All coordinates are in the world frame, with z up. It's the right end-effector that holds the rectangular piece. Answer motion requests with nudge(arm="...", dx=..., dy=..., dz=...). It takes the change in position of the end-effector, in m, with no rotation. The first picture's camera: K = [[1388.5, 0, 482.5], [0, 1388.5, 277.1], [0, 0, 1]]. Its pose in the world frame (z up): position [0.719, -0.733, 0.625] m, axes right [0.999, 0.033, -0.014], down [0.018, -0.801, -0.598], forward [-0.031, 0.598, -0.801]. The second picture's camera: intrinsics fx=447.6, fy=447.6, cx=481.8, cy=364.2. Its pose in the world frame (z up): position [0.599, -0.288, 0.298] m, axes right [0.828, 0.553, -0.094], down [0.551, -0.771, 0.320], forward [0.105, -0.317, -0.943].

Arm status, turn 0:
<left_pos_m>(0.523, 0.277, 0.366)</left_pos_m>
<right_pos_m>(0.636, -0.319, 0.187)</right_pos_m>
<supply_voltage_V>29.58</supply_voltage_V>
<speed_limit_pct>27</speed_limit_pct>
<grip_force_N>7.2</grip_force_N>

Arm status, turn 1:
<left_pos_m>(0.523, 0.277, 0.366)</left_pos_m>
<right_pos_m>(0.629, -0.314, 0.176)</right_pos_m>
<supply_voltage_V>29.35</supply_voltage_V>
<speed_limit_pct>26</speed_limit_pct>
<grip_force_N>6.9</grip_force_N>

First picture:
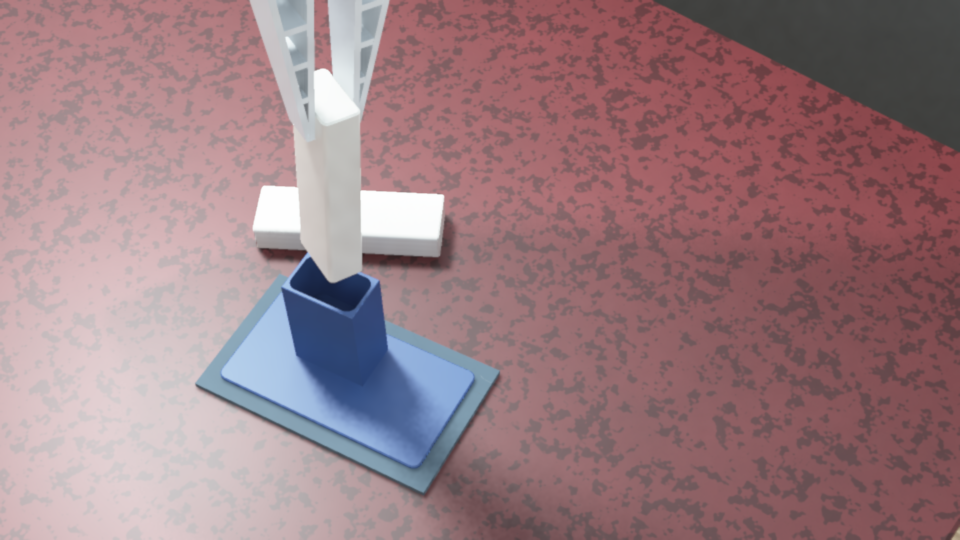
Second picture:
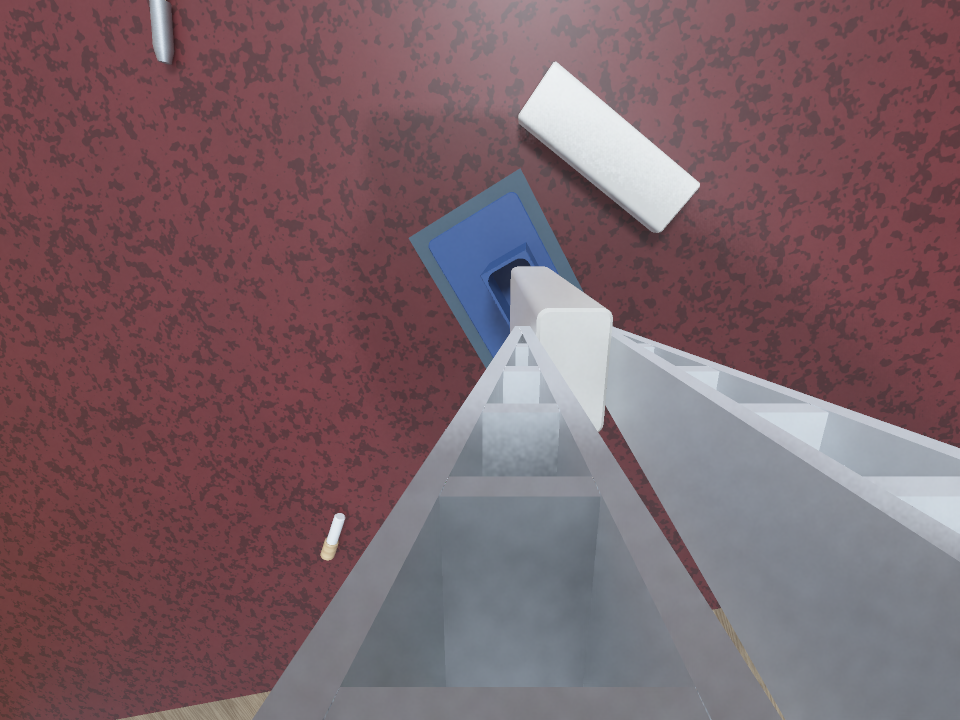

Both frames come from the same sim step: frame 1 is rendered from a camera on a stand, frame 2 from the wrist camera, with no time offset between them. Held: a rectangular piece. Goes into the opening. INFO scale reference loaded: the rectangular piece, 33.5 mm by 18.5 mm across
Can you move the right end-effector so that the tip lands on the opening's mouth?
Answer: nudge(arm="right", dx=-0.002, dy=-0.003, dz=-0.018)
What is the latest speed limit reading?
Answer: 26%
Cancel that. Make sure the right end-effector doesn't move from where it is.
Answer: nudge(arm="right", dx=0.000, dy=0.000, dz=0.000)
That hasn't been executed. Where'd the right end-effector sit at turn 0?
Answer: (0.636, -0.319, 0.187)
